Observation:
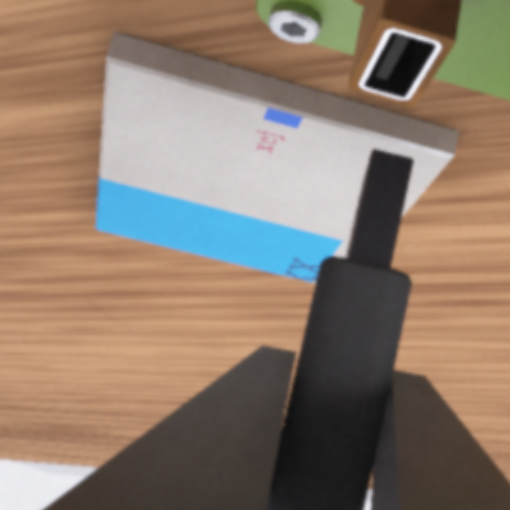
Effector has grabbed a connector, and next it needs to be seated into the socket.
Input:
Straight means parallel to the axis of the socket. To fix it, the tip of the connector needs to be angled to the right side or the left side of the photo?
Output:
It needs to be angled to the left side.

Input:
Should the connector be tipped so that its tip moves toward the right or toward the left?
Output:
Its tip should move toward the left.

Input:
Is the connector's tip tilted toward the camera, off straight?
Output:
Yes.

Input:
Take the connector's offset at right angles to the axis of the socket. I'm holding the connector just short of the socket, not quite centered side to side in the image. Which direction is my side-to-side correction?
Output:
Leftward.
